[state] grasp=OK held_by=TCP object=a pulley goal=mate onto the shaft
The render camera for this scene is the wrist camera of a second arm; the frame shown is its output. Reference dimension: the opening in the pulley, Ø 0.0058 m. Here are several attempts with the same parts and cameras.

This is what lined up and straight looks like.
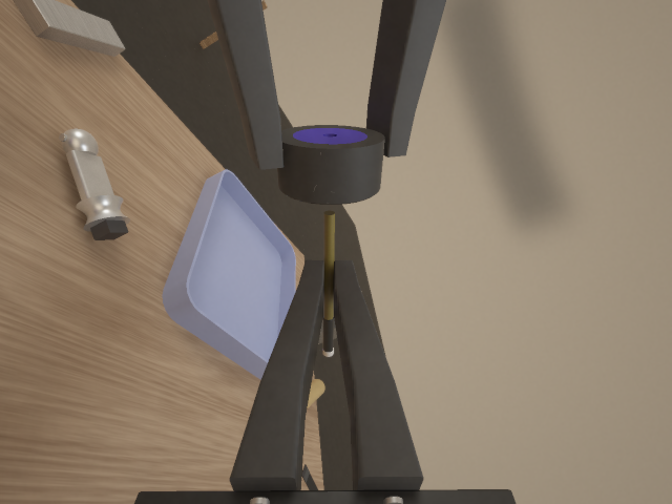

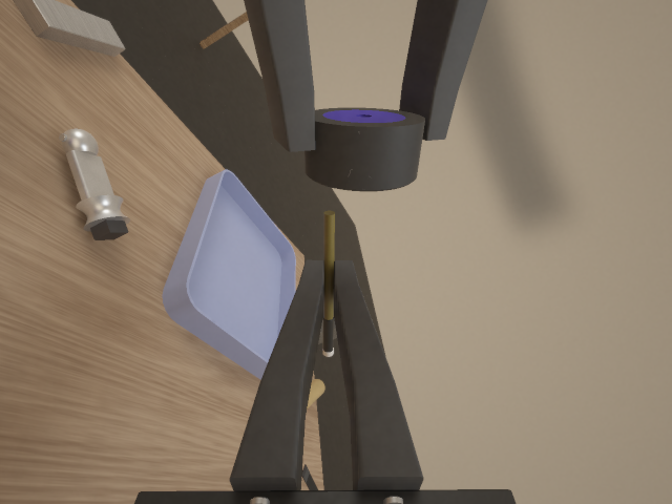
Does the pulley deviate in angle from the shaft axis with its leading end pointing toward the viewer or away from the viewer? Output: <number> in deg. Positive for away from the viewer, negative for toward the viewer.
-1
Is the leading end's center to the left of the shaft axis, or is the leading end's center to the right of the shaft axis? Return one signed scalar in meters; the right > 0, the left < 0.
0.0129
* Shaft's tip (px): x=329, y=212
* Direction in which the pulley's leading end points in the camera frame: [-0.02, 0.86, 0.50]

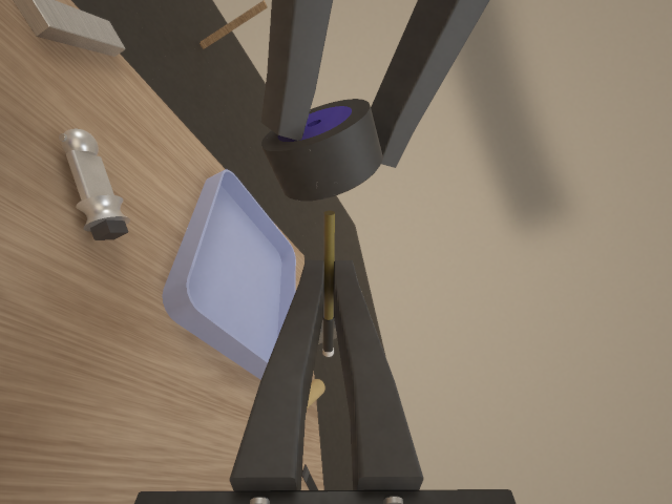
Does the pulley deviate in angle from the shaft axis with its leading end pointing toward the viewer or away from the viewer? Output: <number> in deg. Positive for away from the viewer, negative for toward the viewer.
7
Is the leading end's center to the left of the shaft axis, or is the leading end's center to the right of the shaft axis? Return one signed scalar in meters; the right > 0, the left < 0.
0.0009
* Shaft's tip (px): x=329, y=212
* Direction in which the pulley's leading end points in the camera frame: [0.31, 0.74, 0.59]

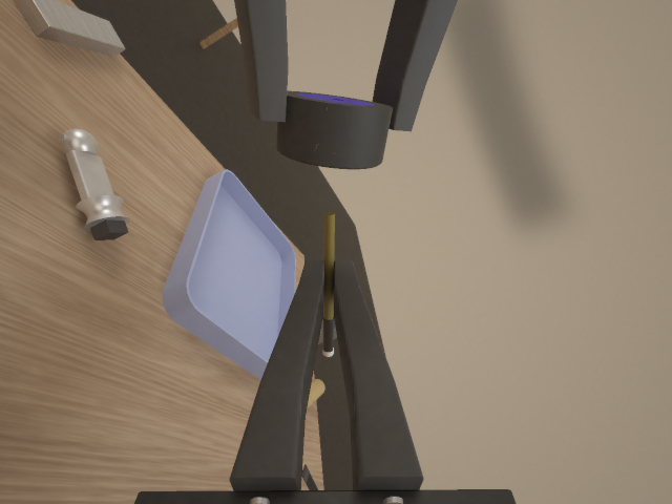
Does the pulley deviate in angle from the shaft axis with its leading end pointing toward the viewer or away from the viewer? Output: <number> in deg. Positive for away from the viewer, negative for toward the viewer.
-3
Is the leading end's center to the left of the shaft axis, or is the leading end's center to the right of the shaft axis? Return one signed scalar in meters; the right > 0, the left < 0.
-0.0001
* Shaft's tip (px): x=329, y=212
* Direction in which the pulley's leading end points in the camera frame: [-0.13, 0.87, 0.47]
